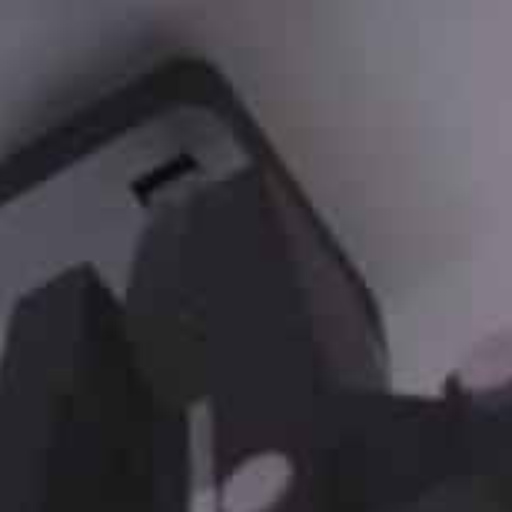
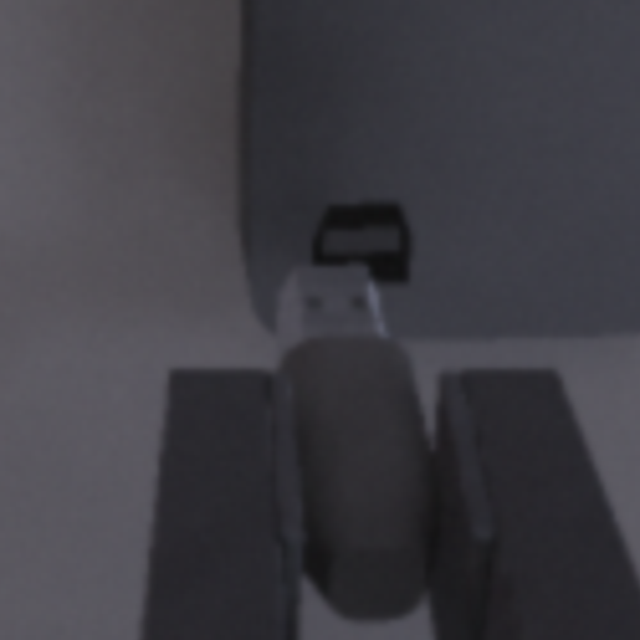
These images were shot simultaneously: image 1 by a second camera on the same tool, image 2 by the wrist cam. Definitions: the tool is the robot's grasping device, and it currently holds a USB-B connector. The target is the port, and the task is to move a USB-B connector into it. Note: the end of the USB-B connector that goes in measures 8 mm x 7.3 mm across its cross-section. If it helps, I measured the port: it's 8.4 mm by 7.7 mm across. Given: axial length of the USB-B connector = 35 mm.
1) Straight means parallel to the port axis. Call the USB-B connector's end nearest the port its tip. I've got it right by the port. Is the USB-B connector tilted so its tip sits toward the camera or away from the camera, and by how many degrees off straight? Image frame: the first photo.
Tip away from the camera, 5°

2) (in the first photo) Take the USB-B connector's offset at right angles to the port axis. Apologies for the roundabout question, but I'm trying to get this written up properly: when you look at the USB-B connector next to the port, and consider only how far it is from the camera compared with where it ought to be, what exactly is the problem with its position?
It's too close to the camera

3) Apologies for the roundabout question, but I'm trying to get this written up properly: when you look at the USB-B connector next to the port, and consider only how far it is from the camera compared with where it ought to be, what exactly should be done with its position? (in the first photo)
Move it farther from the camera

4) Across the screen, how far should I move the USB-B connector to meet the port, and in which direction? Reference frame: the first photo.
2.8 mm to the left

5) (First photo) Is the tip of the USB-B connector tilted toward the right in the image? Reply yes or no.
yes
